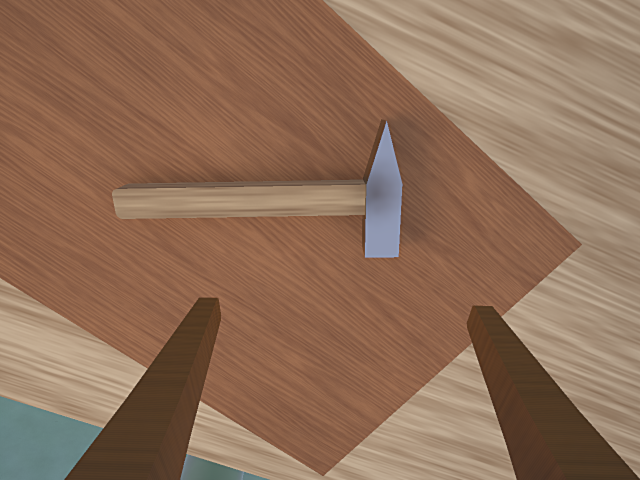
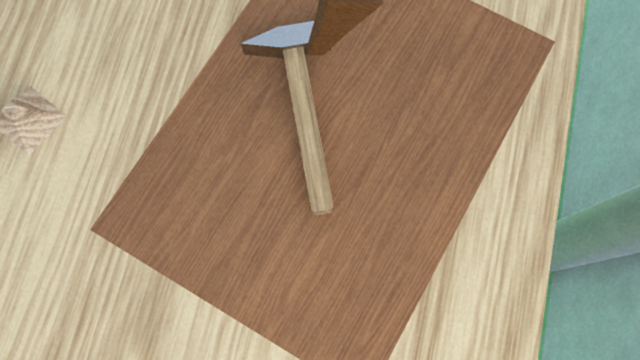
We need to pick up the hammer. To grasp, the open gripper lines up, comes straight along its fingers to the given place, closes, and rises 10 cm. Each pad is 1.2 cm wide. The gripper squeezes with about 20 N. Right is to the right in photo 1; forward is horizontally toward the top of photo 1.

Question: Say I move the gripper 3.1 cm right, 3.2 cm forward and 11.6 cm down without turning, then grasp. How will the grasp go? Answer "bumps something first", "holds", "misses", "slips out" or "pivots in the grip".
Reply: holds

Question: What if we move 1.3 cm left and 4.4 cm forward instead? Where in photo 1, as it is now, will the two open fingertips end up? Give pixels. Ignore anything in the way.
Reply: (171, 194) and (448, 203)

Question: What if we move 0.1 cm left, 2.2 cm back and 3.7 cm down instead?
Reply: (239, 309) and (433, 315)

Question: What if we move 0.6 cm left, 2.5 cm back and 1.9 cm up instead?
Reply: (195, 395) and (461, 402)

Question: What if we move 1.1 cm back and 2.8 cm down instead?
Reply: (236, 298) and (445, 304)

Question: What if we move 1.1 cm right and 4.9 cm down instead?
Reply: (266, 257) and (458, 263)

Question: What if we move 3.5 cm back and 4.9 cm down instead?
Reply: (247, 319) and (428, 325)

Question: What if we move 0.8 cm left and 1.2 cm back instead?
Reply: (202, 334) and (445, 342)
